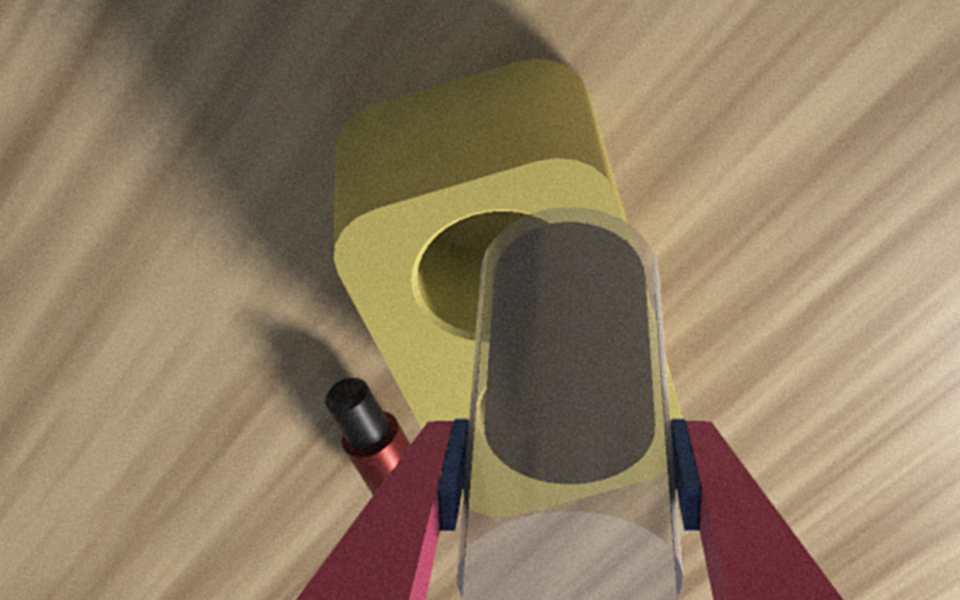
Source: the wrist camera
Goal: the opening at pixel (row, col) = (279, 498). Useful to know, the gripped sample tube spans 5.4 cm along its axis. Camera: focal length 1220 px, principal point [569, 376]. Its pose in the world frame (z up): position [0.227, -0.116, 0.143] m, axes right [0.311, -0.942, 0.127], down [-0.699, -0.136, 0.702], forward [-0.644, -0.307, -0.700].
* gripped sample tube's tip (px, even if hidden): [569, 273]
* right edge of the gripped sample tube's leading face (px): [649, 267]
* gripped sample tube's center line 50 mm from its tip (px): [569, 550]
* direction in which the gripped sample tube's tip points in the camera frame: [0.00, -0.71, 0.71]
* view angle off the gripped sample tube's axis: 40°
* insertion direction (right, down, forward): [-0.13, -0.70, 0.70]
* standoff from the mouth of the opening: 18 mm
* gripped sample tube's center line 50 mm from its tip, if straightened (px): [623, 547]
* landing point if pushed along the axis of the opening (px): [555, 201]

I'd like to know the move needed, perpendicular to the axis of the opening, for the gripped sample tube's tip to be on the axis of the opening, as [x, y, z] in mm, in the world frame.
[-17.1, 4.4, 0.0]

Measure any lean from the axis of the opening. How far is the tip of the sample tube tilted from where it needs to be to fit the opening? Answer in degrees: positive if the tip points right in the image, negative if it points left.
+7°

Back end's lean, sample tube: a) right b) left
b

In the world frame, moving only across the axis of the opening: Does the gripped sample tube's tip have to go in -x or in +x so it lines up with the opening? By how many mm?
-x, 17 mm

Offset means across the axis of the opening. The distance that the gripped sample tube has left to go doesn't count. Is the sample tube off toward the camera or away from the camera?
toward the camera

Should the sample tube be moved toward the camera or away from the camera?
away from the camera

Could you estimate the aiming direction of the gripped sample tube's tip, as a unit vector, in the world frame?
[0.04, -0.12, -0.99]

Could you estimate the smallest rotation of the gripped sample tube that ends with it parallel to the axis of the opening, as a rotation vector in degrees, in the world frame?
[7, 2, 0]
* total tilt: 7°
